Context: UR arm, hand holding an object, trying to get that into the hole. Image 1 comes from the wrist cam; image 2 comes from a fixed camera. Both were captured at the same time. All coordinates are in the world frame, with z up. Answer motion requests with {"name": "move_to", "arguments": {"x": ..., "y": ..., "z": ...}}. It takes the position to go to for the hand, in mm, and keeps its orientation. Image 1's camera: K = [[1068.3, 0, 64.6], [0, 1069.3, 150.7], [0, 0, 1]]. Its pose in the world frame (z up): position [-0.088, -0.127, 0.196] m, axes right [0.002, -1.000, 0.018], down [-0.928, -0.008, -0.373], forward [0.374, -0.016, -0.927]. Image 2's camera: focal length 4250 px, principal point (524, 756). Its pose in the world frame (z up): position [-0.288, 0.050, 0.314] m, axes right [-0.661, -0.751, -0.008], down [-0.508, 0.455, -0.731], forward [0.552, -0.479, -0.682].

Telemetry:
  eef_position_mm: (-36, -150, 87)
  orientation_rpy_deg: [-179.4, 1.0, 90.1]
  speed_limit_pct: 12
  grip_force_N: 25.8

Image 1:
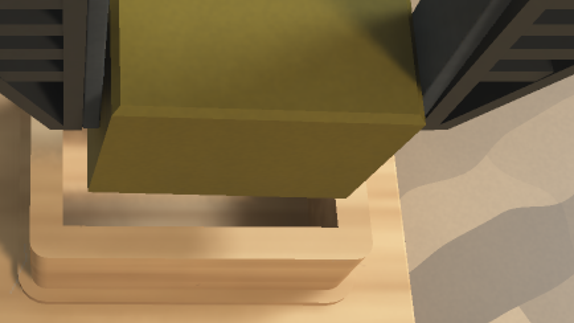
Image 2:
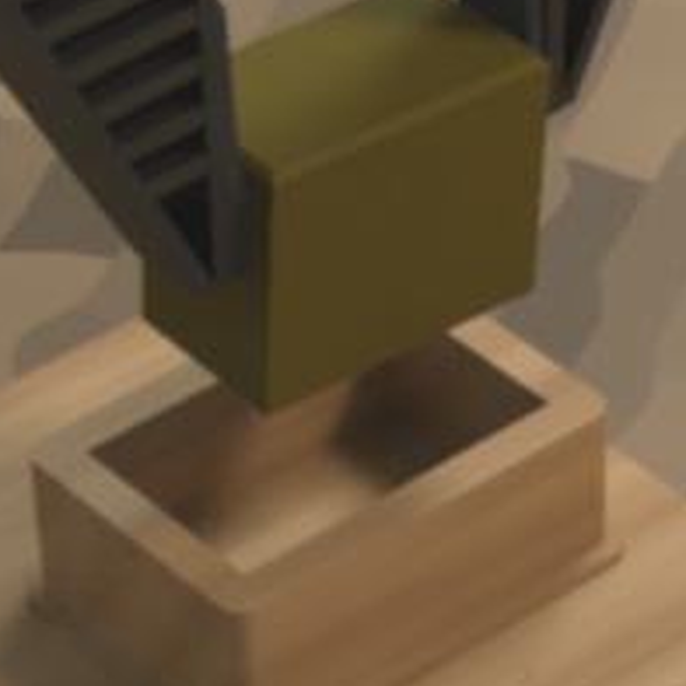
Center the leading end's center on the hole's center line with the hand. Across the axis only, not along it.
{"name": "move_to", "arguments": {"x": -32, "y": -150, "z": 87}}
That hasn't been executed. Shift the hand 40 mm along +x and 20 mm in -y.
{"name": "move_to", "arguments": {"x": 4, "y": -170, "z": 87}}
